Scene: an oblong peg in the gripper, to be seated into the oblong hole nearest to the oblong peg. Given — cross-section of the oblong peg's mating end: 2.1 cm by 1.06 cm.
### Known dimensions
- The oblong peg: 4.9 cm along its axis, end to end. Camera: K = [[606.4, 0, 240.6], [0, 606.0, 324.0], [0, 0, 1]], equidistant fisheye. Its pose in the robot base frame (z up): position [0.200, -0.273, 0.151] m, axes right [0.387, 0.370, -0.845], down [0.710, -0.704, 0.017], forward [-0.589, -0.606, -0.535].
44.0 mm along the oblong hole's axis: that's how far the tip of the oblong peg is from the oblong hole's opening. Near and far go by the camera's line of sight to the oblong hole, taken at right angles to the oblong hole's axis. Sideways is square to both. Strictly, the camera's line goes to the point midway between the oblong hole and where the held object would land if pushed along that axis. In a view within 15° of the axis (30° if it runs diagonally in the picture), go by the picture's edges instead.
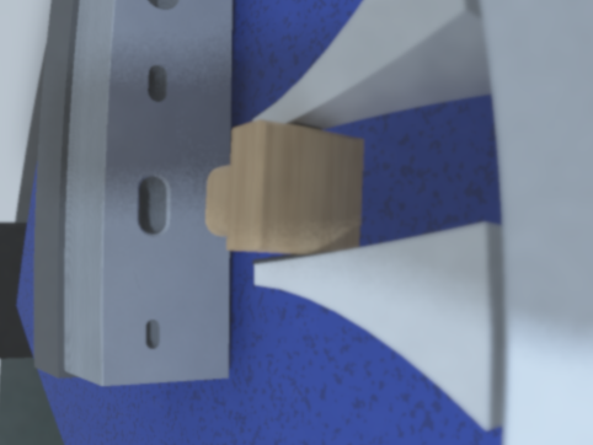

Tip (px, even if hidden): (221, 201)
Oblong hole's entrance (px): (154, 204)
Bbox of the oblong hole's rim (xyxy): [139, 176, 168, 233]
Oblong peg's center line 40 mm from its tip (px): (292, 193)
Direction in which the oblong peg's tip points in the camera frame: [-0.46, -0.13, 0.88]
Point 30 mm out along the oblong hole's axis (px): (192, 192)
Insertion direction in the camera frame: [-0.54, -0.04, 0.84]
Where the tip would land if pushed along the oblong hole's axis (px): (160, 218)
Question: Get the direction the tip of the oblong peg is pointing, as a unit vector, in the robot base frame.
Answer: [-0.78, -0.61, -0.08]
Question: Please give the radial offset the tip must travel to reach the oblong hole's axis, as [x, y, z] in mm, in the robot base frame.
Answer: [-3.2, 3.5, 2.5]
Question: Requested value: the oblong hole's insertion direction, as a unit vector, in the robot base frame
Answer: [-0.73, -0.68, 0.00]
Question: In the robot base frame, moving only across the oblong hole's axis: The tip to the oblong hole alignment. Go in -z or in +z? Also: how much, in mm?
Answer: +z, 2.5 mm
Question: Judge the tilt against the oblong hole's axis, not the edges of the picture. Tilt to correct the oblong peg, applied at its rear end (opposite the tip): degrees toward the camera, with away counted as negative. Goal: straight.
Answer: -6°
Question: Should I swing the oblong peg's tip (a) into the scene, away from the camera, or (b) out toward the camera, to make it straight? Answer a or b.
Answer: b
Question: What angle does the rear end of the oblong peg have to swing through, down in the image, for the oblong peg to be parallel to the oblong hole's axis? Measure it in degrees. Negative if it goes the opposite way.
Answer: -3
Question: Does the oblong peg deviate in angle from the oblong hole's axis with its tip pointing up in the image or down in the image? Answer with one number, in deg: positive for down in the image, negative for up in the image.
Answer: -3
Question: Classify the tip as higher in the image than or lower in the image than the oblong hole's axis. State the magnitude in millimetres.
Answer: Lower, 5.3 mm
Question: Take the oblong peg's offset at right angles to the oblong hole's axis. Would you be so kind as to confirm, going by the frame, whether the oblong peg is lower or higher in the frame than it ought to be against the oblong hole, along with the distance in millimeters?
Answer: Lower, 5.3 mm
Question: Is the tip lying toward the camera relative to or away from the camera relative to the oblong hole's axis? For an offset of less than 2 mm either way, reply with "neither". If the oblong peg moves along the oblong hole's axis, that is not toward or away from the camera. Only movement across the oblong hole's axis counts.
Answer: neither
